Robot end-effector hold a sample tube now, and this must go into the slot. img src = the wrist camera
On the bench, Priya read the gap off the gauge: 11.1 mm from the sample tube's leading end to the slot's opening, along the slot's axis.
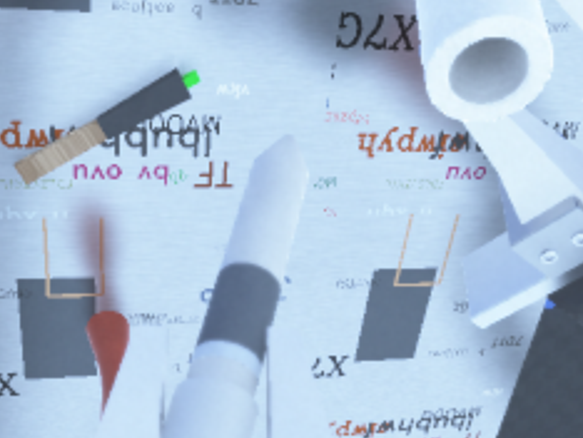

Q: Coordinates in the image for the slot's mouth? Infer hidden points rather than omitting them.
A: (488, 73)
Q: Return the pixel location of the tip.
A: (289, 139)
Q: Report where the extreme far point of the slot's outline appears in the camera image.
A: (487, 105)
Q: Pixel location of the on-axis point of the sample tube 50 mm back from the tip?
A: (219, 389)
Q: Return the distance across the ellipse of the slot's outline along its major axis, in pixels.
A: 84 px
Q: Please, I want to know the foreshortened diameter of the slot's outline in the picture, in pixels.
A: 63 px
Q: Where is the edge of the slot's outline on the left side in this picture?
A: (448, 79)
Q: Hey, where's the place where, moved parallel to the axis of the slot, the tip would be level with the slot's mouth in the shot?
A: (290, 97)
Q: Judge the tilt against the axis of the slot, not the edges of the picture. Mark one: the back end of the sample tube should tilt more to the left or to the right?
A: right
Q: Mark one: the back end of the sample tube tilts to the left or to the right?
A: left
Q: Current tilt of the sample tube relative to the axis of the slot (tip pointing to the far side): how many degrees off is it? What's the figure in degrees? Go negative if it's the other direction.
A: 2
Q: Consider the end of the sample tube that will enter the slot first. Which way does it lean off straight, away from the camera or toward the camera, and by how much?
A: Away from the camera, 2°
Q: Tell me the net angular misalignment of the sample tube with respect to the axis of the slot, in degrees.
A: 9°
